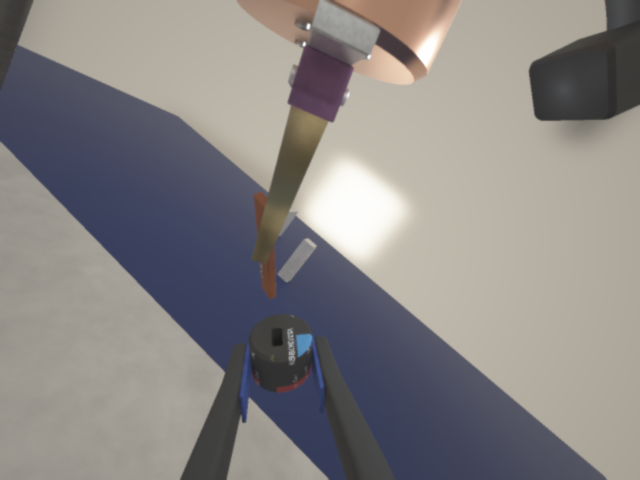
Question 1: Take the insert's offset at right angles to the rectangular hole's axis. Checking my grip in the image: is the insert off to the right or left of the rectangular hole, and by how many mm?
Left, 3.1 mm
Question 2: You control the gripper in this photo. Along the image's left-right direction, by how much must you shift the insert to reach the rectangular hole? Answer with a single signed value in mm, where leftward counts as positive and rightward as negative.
-3.1 mm
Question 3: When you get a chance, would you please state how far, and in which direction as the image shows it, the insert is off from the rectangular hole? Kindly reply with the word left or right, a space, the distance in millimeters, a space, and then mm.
left 3.1 mm
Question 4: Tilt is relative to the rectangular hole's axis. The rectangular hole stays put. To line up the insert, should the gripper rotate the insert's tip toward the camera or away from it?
Rotate the tip 17° toward the camera.
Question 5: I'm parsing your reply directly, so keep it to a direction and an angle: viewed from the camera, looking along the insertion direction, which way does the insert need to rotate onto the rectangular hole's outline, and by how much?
clockwise 27°
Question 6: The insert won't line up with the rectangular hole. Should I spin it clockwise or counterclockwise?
Spin it 27° clockwise.
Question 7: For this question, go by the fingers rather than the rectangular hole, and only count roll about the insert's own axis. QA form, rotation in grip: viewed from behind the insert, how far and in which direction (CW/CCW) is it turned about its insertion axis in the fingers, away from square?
31° CCW
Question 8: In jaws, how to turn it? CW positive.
+31°
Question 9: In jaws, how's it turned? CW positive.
-31°
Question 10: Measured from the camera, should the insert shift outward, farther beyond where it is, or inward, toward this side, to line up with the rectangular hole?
Inward
